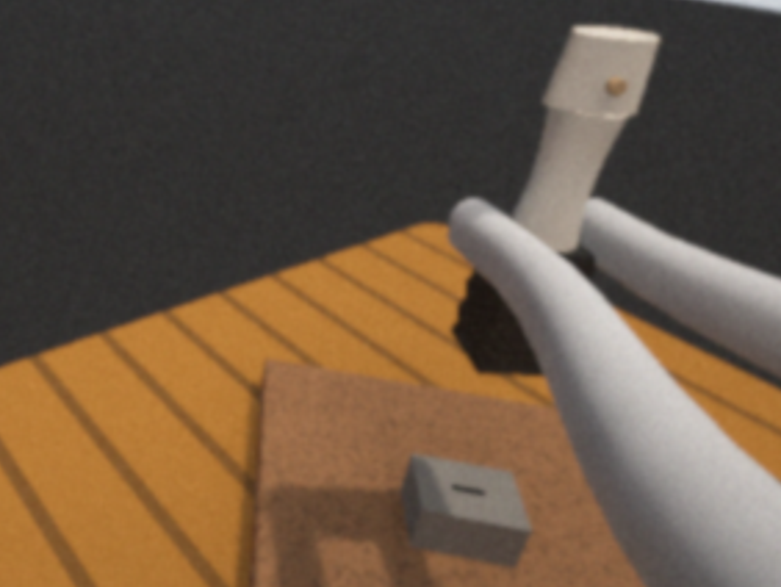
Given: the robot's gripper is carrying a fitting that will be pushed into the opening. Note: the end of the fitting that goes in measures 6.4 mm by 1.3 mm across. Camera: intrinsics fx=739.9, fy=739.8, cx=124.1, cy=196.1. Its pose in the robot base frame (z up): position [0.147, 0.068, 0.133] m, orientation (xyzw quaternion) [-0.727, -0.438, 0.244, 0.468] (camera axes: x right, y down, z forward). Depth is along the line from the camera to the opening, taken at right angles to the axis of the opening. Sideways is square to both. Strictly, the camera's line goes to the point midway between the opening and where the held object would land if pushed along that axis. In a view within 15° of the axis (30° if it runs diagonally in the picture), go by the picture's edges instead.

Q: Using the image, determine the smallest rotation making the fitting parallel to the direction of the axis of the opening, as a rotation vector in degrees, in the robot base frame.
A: [0, -1, 0]
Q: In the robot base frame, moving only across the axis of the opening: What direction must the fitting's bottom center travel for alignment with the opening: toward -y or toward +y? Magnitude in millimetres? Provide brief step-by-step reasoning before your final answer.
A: Move to the right ≈ 3.1 mm, along [0.90, 0.43, 0.00]
Move away from the viewer ≈ 0.8 mm, along [-0.43, 0.90, 0.00]
y: 3.1 × 0.43 + 0.8 × 0.9 = 2.1 mm
Answer: +y, 2.1 mm
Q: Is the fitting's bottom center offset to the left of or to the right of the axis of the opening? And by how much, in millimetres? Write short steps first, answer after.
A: Bottom at (489, 374), opening at (468, 490)
Gap along the axis ≈ 28.0 mm
Pushed straight in, it lands at (451, 485)
Its miss has a component of 17.8 px to the left
Scale that way ≈ 5.78 px/mm
Offset = 17.8 / 5.78 = 3.1 mm
Answer: left, 3.1 mm
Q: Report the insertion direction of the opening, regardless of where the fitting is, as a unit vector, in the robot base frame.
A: [0.00, 0.00, -1.00]
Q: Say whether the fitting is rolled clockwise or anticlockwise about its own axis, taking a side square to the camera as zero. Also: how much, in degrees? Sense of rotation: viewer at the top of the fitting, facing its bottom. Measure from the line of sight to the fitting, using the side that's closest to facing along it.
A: Hard to tell from this view: somewhere between 9° anticlockwise and 40° anticlockwise. A closer look or another angle would help.
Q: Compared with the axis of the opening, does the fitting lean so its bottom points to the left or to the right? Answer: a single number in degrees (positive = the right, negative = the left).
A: -1
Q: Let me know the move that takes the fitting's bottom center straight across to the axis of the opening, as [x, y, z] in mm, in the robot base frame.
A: [2.4, 2.1, 0.0]
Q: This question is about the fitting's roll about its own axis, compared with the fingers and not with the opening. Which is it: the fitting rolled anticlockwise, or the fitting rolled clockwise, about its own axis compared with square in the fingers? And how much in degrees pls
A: Unclear from this view: somewhere between 16° clockwise and 14° anticlockwise. I'd look again from closer, or from another side.
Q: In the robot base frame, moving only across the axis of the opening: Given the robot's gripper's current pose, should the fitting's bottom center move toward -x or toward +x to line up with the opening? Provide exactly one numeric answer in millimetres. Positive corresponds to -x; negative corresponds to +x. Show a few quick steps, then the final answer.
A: Move to the right ≈ 3.1 mm, along [0.90, 0.43, 0.00]
Move away from the viewer ≈ 0.8 mm, along [-0.43, 0.90, 0.00]
x: 3.1 × 0.9 + 0.8 × -0.43 = 2.4 mm
Answer: -2.4
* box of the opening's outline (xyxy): [450, 483, 486, 496]
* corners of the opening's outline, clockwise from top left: (450, 483), (485, 490), (486, 496), (451, 489)
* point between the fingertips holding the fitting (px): (522, 222)
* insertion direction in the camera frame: [-0.06, 0.90, 0.44]
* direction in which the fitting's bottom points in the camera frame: [-0.07, 0.89, 0.45]
